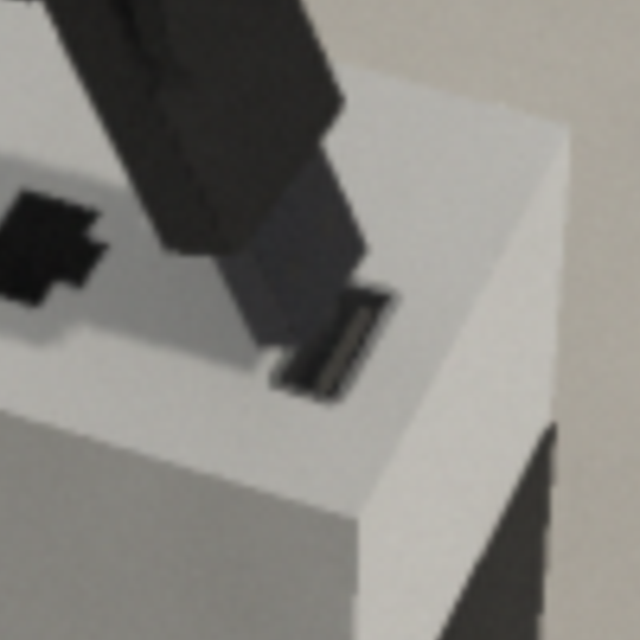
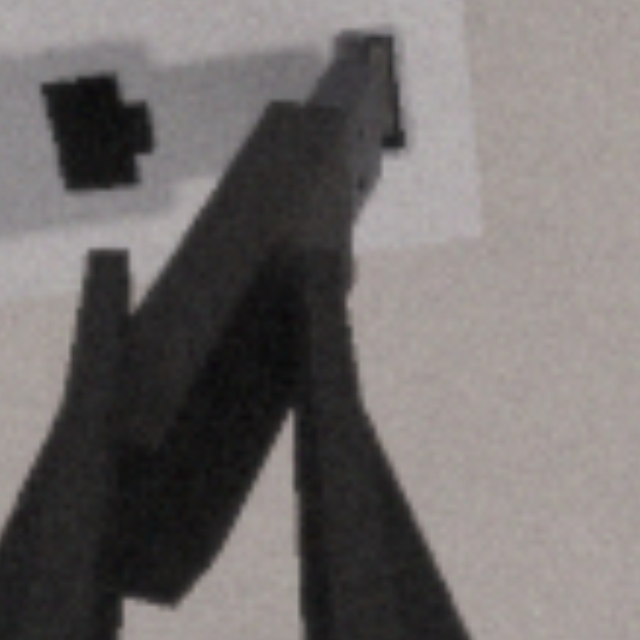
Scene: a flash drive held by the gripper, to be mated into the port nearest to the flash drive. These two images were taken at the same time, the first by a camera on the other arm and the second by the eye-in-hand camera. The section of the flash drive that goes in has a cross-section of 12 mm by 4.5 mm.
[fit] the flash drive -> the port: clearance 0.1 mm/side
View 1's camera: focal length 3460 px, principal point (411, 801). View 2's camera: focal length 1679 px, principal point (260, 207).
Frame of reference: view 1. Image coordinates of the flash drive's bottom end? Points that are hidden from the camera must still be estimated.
(314, 300)
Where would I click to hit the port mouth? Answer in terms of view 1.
(335, 338)
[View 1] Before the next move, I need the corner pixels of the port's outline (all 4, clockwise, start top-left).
(336, 280), (391, 296), (333, 398), (277, 381)
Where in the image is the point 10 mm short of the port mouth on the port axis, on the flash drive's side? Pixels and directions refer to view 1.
(335, 245)
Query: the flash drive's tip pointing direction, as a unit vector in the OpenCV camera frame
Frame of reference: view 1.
[0.34, 0.66, 0.67]
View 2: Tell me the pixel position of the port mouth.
(373, 95)
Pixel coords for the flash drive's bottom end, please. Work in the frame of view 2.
(357, 117)
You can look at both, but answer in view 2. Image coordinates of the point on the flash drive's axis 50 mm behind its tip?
(135, 510)
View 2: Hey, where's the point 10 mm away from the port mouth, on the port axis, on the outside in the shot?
(382, 152)
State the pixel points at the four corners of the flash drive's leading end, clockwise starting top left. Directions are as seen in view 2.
(331, 57), (379, 64), (382, 176), (335, 168)
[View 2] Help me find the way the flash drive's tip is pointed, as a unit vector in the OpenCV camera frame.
[0.35, -0.57, 0.74]
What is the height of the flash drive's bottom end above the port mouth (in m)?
0.004 m
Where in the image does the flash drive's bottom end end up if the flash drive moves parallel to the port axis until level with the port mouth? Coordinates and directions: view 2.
(354, 98)
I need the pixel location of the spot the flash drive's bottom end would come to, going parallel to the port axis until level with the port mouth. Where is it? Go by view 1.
(314, 332)
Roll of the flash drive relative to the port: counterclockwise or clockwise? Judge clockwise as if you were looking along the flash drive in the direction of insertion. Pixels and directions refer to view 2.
clockwise
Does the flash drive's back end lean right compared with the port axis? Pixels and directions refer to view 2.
no
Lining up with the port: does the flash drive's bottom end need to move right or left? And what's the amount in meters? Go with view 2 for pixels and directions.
right, 0.002 m
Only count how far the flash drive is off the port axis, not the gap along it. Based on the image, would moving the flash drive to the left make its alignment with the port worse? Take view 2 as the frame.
Yes
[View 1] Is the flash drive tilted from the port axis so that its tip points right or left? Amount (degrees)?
right, 21°
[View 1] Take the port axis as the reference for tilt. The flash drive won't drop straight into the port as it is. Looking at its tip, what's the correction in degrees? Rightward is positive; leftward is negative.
-21°
